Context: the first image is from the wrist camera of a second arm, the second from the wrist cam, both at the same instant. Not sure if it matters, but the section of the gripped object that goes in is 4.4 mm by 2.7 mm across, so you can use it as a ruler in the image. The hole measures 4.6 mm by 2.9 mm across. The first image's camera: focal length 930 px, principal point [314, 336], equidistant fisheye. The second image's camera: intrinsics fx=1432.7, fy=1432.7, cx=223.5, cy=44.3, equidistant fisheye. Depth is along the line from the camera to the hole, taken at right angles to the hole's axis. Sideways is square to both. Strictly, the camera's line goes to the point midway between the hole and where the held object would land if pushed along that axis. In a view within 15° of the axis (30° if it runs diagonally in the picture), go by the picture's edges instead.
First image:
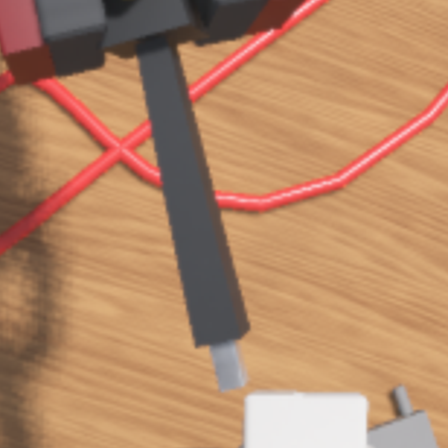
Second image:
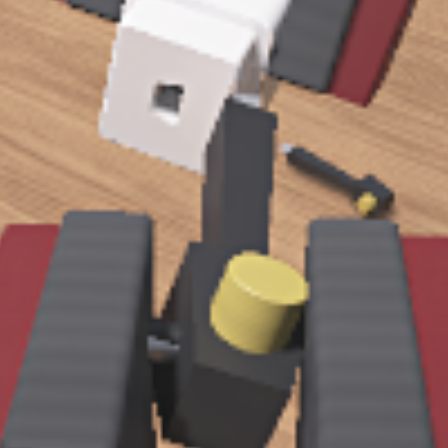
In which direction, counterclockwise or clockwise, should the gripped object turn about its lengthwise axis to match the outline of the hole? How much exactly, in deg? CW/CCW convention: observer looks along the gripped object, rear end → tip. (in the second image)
Can't tell exactly from this view: somewhere between 11 deg clockwise and 18 deg counterclockwise. I'd look again from closer, or from another side.
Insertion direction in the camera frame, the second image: [0.30, -0.45, 0.84]

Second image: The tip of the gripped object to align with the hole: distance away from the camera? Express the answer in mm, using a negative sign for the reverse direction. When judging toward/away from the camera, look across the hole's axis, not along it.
4.4
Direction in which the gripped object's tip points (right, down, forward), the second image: [0.03, -0.35, 0.93]
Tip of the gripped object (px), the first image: [235, 385]
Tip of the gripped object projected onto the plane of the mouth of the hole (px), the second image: [243, 107]
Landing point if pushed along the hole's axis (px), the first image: [235, 393]
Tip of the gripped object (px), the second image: [241, 111]
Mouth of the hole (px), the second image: [165, 101]
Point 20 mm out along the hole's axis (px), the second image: [90, 211]
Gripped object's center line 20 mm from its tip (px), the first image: [191, 202]

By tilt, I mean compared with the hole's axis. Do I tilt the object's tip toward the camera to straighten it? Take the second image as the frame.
Yes.

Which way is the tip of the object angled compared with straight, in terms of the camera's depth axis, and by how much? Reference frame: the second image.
Away from the camera, 14°
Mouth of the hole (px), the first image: [306, 393]
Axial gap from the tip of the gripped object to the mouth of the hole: 0.8 mm

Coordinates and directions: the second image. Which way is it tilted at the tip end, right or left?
left

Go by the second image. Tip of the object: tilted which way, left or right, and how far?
10° to the left

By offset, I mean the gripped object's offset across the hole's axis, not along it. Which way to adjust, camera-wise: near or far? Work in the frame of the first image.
Far.

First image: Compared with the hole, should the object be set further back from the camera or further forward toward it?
Further back

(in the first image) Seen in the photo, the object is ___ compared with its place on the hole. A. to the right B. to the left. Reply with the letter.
B

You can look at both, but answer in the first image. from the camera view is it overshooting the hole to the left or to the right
to the left
